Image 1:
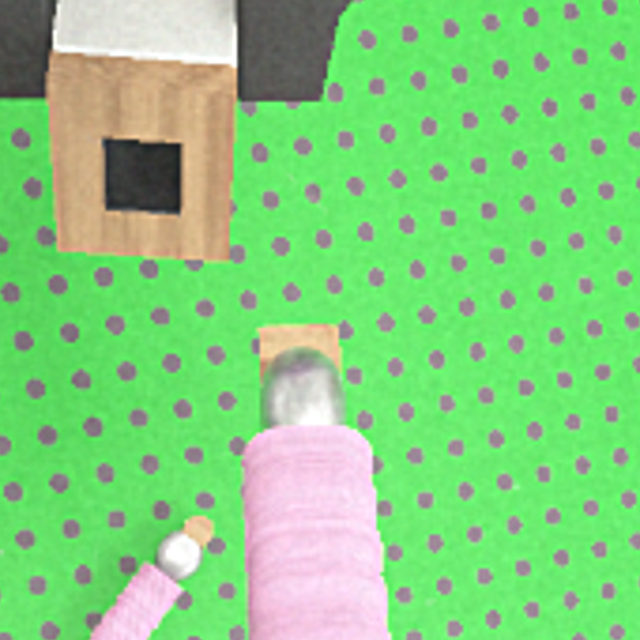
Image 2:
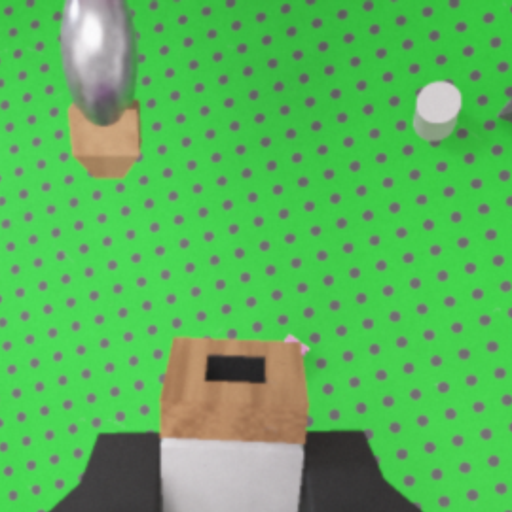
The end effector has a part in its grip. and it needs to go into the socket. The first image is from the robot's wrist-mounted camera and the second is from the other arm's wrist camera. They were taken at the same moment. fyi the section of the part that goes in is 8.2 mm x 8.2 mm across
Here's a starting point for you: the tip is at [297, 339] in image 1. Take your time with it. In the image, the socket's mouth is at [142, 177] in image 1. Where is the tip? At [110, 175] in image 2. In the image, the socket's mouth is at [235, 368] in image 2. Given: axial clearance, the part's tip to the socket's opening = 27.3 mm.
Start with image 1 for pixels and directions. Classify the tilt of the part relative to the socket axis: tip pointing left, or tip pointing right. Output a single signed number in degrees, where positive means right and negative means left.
-1
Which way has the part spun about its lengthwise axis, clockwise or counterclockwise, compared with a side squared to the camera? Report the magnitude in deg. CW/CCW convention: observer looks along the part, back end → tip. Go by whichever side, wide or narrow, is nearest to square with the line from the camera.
3° clockwise
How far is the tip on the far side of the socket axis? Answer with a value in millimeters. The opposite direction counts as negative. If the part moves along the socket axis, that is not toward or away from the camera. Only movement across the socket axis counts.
1
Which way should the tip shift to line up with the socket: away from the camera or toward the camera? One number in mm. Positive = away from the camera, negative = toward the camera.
-1
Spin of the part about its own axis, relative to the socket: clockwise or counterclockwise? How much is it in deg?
5° counterclockwise
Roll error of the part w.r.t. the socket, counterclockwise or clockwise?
Counterclockwise
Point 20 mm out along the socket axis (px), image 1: [135, 284]
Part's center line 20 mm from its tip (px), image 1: [306, 467]
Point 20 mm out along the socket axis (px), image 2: [241, 236]
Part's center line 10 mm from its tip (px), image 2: [104, 90]
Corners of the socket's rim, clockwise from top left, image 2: [208, 354], [263, 357], [264, 382], [205, 380]
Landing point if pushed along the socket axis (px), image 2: [121, 363]
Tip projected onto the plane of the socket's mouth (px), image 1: [291, 189]
